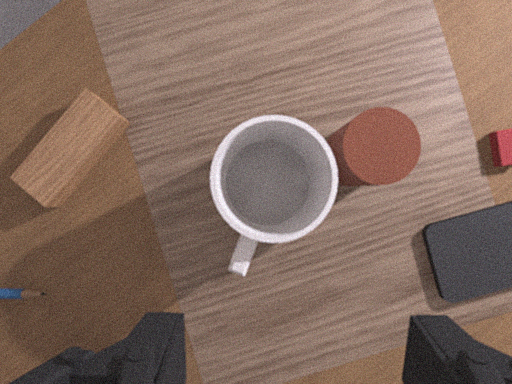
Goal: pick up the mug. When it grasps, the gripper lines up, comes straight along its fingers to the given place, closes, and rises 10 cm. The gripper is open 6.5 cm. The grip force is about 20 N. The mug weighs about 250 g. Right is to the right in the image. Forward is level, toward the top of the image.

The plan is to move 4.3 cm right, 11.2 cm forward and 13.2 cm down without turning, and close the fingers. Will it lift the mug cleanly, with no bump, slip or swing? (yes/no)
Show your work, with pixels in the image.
Open fingertips: (288, 89) and (388, 90)
Their height above the table: 10.0 cm
Way in: clear.
Between the pads: nothing. They close 0.7 cm to the side of it.
Answer: no

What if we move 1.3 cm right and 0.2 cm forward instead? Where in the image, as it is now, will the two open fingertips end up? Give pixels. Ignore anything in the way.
(230, 339) and (448, 341)

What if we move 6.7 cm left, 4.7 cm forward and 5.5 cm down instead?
(54, 187) and (203, 189)

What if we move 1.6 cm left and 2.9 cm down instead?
(157, 314) and (331, 315)

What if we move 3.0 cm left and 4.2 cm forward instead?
(83, 202) and (304, 204)
